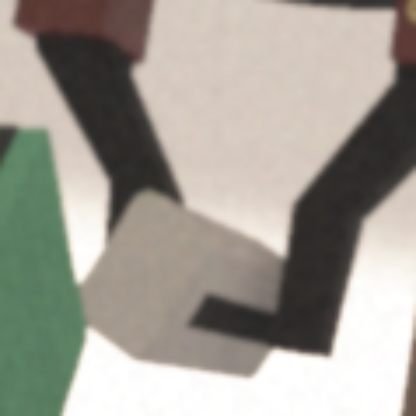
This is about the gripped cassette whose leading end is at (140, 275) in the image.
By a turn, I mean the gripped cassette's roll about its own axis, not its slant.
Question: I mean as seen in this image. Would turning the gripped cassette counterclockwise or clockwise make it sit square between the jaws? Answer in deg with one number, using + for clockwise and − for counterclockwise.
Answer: -26

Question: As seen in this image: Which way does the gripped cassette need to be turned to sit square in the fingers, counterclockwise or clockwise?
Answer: Counterclockwise

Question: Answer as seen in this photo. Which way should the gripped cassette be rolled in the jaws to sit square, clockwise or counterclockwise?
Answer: Counterclockwise

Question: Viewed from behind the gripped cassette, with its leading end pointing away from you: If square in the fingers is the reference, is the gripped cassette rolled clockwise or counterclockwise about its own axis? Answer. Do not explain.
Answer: Counterclockwise
